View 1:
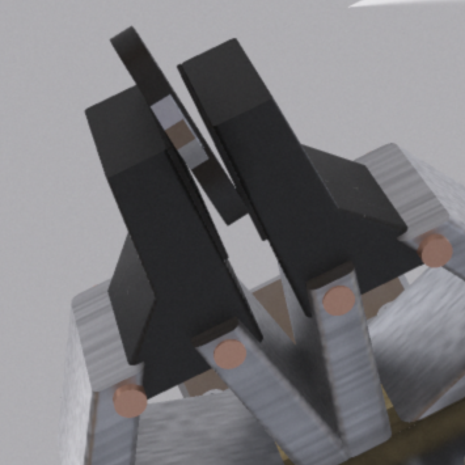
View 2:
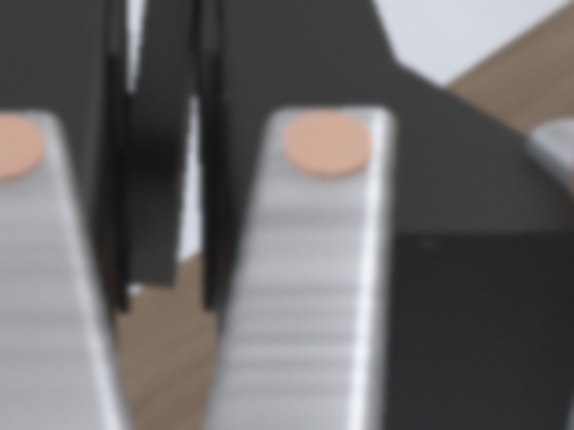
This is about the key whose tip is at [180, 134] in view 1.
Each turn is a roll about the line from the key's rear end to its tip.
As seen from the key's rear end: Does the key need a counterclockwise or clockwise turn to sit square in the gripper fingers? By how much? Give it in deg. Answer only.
6° counterclockwise

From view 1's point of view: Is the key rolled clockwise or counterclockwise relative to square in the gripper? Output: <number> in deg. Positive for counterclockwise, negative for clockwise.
6

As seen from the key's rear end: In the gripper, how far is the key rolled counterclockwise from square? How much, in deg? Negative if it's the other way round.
-6
